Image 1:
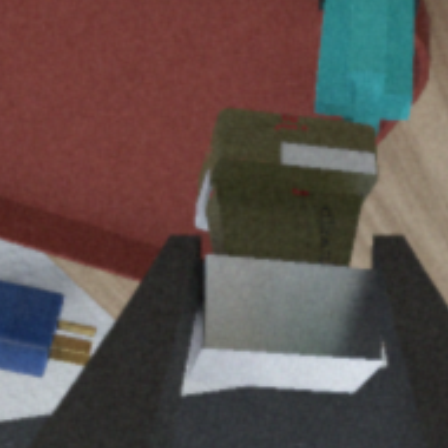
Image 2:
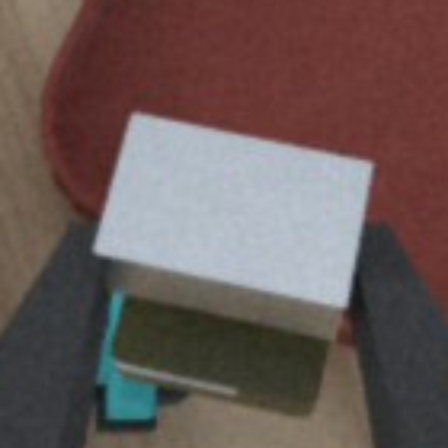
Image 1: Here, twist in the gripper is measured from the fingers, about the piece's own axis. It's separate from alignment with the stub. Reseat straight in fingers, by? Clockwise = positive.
-13°
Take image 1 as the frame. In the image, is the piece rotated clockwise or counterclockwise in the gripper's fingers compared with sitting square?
clockwise
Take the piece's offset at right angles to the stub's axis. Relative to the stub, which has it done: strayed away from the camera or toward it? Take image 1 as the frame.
away
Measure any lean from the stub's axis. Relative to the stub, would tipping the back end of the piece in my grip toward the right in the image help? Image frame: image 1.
No
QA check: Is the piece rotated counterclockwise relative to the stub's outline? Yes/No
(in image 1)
No
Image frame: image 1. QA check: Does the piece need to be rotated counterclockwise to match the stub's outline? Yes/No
Yes
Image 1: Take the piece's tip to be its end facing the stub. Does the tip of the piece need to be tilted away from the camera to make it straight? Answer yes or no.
yes
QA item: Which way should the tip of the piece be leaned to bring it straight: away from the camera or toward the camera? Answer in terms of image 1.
The tip should be leaned 8° away from the camera.
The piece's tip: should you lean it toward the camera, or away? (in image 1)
away
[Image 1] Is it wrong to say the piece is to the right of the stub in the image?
Yes
